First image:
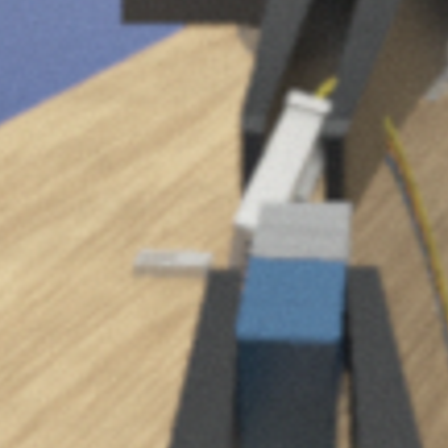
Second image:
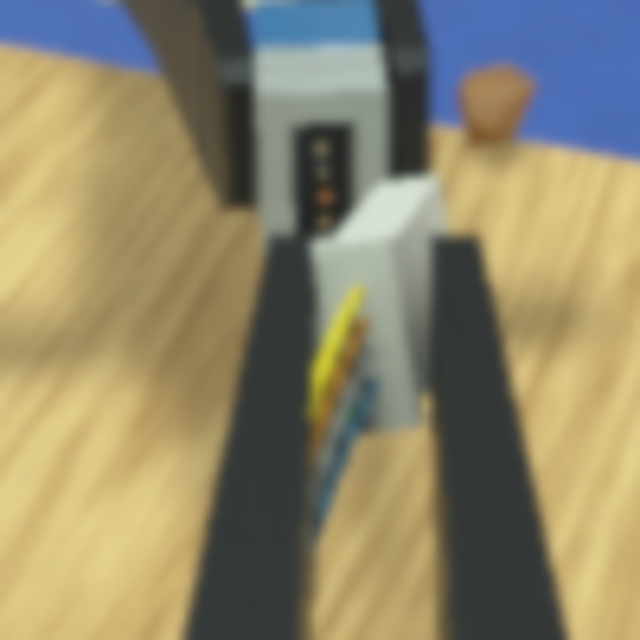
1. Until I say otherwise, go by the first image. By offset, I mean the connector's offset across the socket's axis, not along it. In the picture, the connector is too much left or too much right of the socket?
Too much left
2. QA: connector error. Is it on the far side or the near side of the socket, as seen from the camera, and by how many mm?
Far side, 4.1 mm
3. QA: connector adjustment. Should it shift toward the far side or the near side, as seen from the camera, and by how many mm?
Near side, 4.1 mm
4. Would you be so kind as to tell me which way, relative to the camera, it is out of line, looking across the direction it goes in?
Away from the camera
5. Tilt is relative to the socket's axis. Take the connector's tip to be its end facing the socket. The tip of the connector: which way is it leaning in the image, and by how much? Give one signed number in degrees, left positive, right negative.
11°
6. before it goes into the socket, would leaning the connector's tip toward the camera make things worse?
no
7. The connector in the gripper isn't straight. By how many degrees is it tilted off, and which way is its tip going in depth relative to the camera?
12°, tip away from the camera
